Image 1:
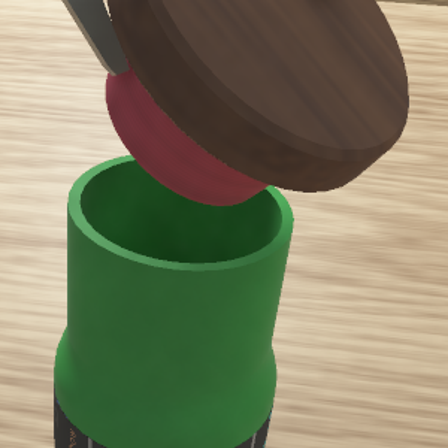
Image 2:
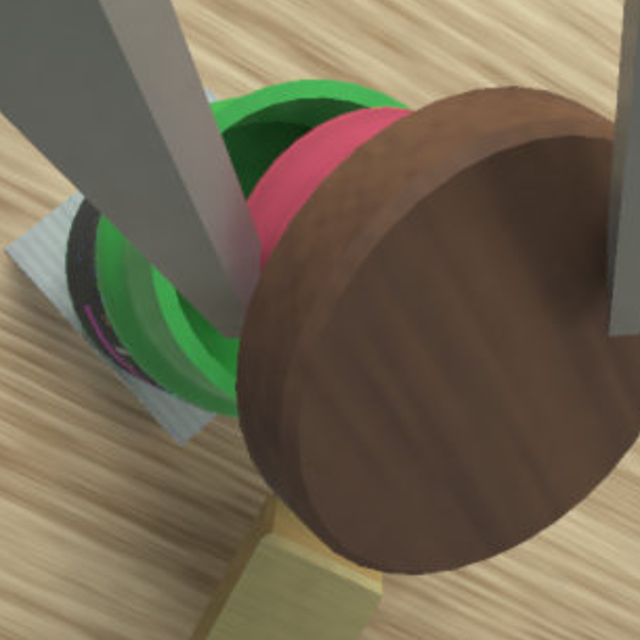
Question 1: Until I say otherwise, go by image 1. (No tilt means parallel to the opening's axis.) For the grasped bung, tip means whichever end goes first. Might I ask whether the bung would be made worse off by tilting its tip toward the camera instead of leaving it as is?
No
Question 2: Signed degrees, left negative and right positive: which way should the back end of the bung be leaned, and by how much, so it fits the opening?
-27°
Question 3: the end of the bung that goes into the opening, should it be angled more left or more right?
right
